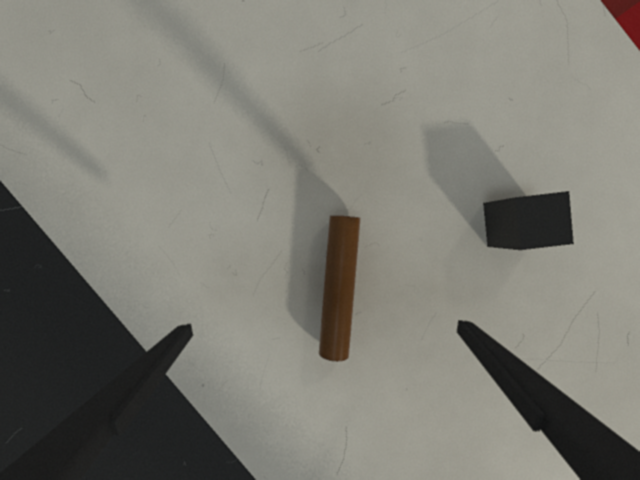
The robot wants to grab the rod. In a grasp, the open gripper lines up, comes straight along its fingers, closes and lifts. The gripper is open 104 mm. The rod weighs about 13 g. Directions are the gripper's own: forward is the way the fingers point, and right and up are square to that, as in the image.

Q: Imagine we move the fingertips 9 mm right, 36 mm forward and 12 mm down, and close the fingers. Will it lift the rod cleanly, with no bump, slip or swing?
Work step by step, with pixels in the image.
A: Open fingertips: (244, 306) and (438, 303)
Their height above the table: 5 mm
Way in: clear.
The fingers overlap it by 12 mm from their tips.
Width at the pads: 16 mm
Once gripped, the pads press on it head-on.
Weight: about 13 g
Center of mass: (339, 286)
The pads can hold that.
Answer: Yes.

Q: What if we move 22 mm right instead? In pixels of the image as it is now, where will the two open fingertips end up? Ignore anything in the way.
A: (249, 328) and (514, 324)

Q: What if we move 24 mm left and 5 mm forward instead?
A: (141, 322) and (392, 319)

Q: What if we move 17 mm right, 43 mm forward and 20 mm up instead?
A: (256, 246) and (454, 242)
